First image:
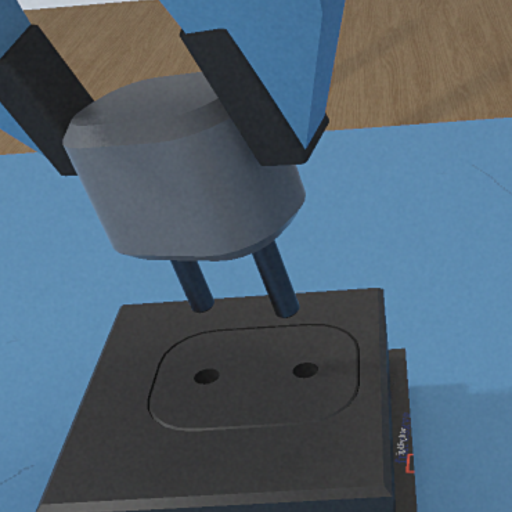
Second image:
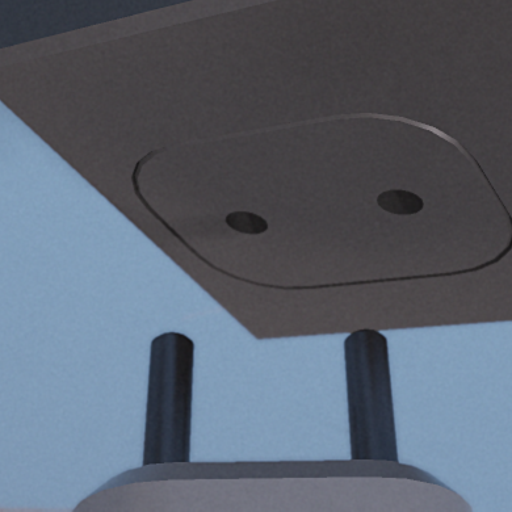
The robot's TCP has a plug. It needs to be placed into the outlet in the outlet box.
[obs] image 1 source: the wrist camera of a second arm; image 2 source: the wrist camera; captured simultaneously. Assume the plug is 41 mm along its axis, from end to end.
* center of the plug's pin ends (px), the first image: x=245, y=310
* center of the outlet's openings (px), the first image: x=255, y=373
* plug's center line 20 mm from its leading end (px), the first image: x=204, y=212
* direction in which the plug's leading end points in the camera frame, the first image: [0.28, 0.82, 0.49]
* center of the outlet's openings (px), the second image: x=320, y=213
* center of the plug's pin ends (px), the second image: x=268, y=338
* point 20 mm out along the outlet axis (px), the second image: x=292, y=383
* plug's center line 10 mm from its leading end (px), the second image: x=270, y=435
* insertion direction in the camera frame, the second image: [0.16, -0.80, 0.58]
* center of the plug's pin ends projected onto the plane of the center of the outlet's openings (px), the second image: x=295, y=193
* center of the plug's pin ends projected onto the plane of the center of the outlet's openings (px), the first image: x=258, y=387
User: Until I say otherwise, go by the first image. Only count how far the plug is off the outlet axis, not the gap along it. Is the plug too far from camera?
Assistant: No
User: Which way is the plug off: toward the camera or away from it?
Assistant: Toward the camera, 4.4 mm.
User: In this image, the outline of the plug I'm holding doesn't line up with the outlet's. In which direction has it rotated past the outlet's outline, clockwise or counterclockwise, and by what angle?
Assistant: Clockwise, 28°.
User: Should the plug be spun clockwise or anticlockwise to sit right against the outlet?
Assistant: anticlockwise
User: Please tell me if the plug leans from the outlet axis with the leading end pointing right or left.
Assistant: right
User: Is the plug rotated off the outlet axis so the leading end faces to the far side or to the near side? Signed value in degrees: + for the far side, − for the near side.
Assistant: -3
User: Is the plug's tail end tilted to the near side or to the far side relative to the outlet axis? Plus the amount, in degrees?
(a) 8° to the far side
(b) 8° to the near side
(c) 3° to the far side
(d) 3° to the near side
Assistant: c
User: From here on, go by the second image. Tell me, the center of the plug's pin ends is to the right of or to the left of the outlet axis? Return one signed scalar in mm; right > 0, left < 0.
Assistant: -3.0
